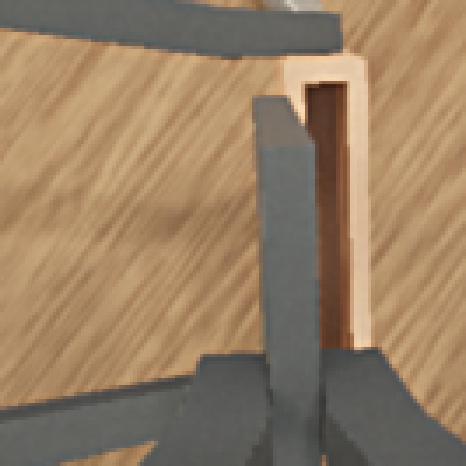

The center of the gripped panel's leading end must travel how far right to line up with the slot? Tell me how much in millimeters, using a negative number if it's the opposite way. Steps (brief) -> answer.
Leading end at (275, 264), slot at (329, 242)
Gap along the axis ≈ 20.4 mm
Pushed straight in, it lands at (272, 242)
Its miss has a component of 57.1 px left
Scale that way ≈ 5.07 px/mm
Offset = 57.1 / 5.07 = 11.3 mm
=> 11.3
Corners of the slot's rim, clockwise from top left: (303, 82), (348, 80), (354, 393), (311, 395)
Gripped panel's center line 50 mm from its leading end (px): (286, 338)
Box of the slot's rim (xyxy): [303, 80, 354, 395]
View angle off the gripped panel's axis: 12°
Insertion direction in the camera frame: [0.00, -0.24, 0.97]
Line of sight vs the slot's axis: 12°
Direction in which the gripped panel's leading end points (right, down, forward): [0.00, -0.24, 0.97]
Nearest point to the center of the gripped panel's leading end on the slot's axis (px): (337, 264)
